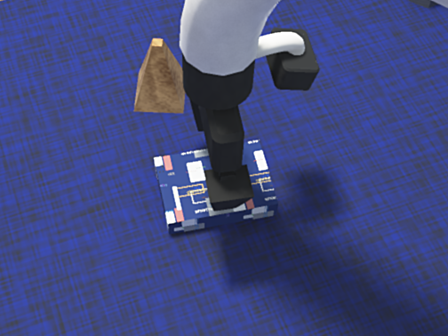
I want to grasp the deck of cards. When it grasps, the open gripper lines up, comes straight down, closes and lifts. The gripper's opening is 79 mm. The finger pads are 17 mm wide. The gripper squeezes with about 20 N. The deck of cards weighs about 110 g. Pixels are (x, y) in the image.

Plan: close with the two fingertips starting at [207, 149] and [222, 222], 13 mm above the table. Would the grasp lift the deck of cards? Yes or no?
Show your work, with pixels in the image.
Way in: clear.
The fingers overlap it by 6 mm from their tips.
Width at the pads: 70 mm
Once gripped, the pads press on it head-on.
Weight: about 110 g
Center of mass: [214, 186], 1 mm horizontally from the middle of where it's gripped
The pads can hold that.
Answer: Yes
